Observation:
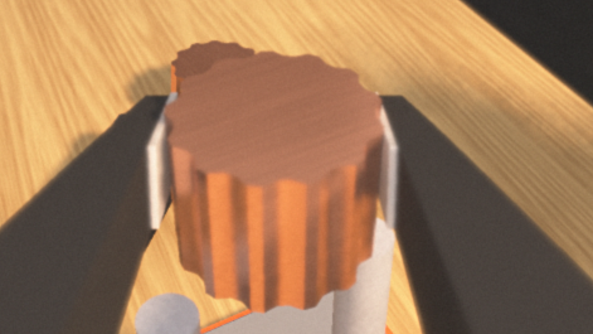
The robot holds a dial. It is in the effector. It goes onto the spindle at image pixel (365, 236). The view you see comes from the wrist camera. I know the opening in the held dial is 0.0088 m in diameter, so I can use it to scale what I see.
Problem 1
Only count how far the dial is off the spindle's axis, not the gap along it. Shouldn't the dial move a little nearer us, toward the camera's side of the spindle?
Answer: No

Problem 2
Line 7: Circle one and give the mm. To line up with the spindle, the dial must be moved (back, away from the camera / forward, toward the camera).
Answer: Back, away from the camera, 2.0 mm

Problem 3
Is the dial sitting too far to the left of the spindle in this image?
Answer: Yes

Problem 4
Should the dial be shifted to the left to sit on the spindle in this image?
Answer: No
